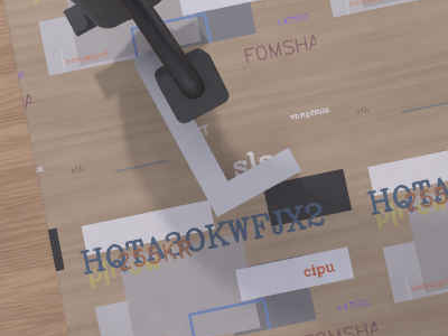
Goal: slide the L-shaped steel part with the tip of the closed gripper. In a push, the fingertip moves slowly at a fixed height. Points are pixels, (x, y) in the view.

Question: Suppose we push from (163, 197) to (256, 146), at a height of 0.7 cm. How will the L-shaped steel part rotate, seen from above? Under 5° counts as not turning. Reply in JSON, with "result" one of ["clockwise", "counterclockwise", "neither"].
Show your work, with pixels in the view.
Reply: In the view, it goes mostly right.
The center of mass is at (208, 145).
The push's line passes below the center of mass.
Pushing right, below the center of mass, turns it counterclockwise.
Answer: {"result": "counterclockwise"}
